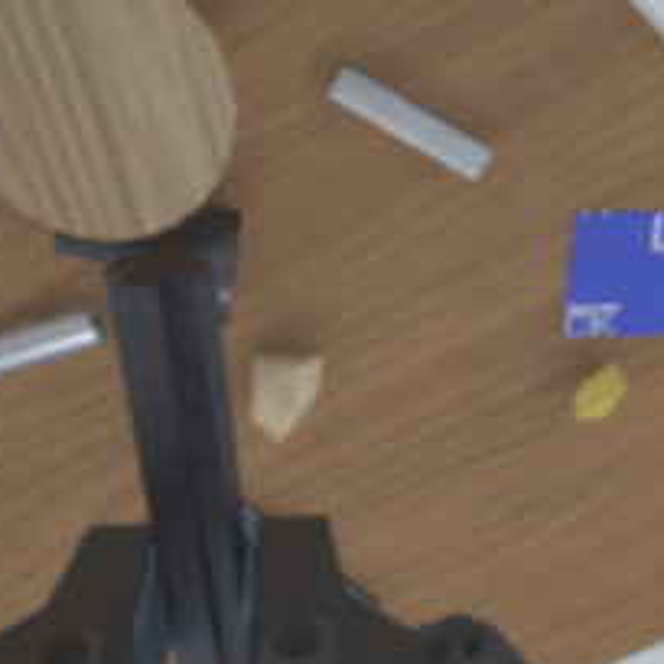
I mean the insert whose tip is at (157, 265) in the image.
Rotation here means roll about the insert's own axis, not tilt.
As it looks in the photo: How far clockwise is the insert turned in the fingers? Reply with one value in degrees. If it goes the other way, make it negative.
19
